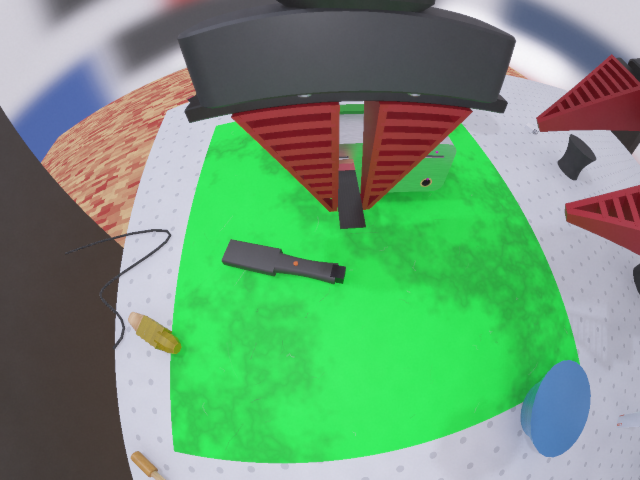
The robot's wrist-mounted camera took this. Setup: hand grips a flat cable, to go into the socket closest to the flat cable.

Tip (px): (342, 159)
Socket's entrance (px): (337, 158)
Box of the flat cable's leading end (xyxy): [332, 158, 353, 160]
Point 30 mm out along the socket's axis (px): (342, 194)
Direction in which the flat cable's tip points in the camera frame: [-0.05, -0.85, 0.52]
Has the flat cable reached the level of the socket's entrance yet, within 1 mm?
Yes
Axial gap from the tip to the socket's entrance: 0.2 mm
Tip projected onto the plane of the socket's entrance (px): (342, 159)
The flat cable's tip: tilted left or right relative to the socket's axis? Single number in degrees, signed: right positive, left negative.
0
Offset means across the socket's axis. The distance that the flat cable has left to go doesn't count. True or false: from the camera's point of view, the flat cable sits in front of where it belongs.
False
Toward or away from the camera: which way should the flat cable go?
Toward the camera
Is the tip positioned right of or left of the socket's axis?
Right
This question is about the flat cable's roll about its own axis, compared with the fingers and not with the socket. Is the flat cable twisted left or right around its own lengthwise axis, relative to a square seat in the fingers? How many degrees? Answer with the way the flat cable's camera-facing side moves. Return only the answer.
0°
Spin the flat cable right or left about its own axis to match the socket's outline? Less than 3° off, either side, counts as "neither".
neither
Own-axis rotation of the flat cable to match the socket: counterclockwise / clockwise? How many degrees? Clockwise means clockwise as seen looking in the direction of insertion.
0°
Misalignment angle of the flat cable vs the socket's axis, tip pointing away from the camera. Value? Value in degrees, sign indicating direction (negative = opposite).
0
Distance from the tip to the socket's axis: 3.8 mm
